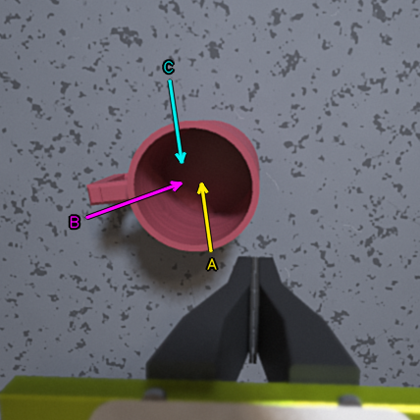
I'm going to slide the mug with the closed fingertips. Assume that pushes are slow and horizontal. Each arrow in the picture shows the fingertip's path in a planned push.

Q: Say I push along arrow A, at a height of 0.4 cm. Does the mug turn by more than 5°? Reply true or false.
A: false
